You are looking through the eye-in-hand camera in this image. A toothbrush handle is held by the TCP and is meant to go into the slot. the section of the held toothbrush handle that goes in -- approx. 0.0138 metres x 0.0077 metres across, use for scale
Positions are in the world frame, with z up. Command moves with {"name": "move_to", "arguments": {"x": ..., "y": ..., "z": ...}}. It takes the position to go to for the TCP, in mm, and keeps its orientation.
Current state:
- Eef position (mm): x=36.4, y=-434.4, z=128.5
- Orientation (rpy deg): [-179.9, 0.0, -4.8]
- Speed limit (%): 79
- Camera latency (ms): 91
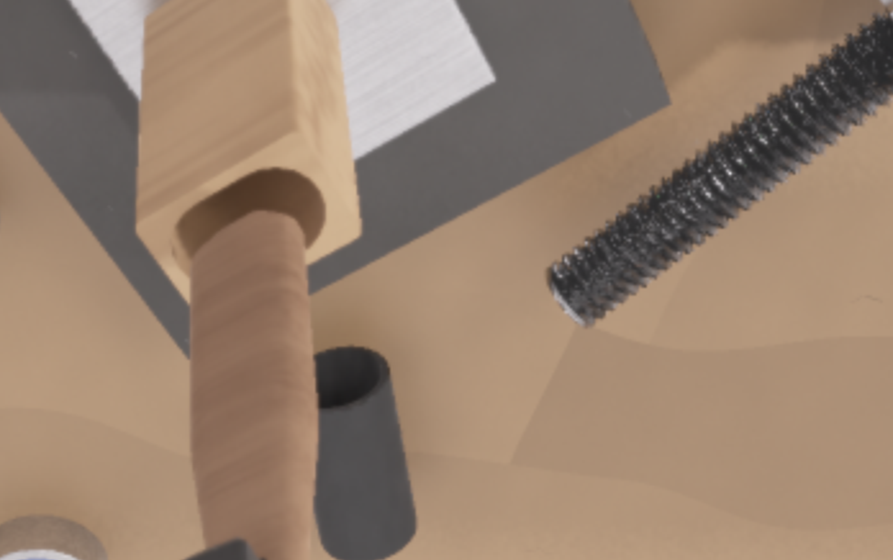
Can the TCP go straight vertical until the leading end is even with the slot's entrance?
{"name": "move_to", "arguments": {"x": 36.4, "y": -434.4, "z": 127.7}}
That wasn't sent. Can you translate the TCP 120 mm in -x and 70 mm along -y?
{"name": "move_to", "arguments": {"x": -83.6, "y": -504.4, "z": 128.5}}
